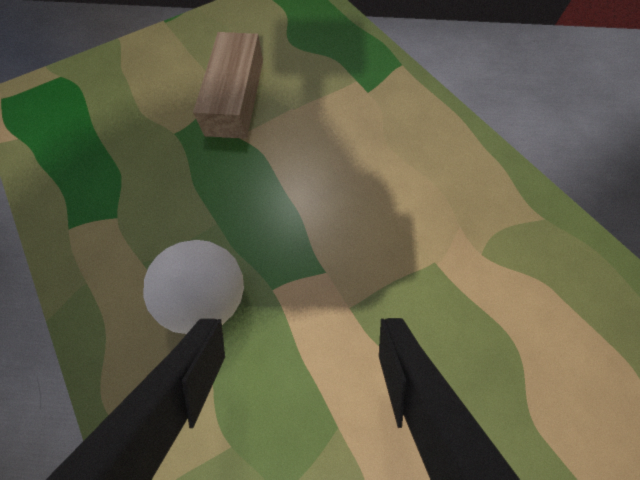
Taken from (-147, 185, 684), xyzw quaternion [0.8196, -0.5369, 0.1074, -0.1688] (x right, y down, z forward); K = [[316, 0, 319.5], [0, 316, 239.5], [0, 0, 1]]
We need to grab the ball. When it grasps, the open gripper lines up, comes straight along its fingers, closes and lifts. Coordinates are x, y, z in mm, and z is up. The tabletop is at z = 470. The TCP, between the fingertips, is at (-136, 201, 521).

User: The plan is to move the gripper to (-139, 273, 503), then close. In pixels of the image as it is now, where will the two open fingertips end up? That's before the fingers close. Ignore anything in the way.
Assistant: (124, 294) and (256, 294)

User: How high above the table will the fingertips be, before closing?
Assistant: 33 mm

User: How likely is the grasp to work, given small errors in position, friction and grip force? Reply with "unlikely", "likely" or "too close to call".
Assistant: likely

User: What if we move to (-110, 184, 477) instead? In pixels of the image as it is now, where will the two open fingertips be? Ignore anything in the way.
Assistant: (286, 317) and (406, 317)

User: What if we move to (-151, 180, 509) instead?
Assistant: (251, 386) and (405, 386)

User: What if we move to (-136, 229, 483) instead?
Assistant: (203, 326) and (327, 326)

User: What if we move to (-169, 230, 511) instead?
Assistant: (147, 379) and (300, 379)

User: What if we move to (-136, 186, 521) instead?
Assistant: (251, 351) and (409, 351)
